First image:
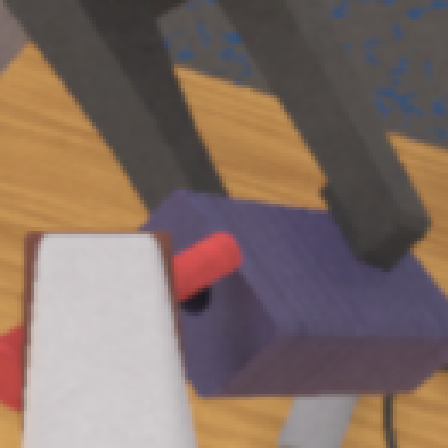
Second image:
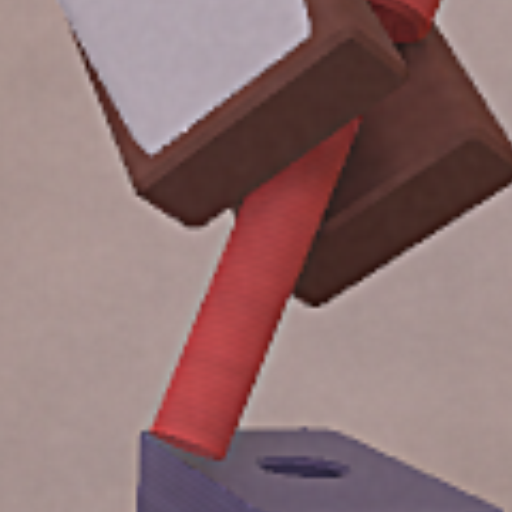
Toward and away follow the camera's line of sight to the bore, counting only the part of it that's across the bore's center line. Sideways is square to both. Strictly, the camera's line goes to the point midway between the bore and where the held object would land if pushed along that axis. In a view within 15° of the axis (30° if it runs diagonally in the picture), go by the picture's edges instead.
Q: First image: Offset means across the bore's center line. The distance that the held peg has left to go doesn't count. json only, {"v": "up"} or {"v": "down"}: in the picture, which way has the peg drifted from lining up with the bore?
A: {"v": "up"}
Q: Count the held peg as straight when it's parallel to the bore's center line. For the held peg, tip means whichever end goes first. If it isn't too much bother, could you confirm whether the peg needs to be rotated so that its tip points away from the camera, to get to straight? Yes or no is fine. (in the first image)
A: Yes
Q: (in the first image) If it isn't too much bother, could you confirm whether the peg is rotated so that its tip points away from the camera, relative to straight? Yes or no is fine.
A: No
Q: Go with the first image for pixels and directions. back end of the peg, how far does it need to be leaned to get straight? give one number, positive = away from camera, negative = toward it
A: -10°
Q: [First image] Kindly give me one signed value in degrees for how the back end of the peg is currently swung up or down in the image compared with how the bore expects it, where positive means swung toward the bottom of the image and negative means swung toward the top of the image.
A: +25°
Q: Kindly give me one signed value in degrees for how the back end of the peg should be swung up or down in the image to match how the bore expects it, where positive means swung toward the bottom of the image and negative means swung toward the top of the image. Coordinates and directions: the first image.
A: -25°
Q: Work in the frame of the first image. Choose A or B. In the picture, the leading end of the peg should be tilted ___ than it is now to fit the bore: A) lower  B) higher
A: A
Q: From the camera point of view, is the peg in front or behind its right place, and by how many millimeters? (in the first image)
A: In front, 5 mm
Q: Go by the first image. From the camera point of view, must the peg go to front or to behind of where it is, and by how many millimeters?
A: To behind, 5 mm
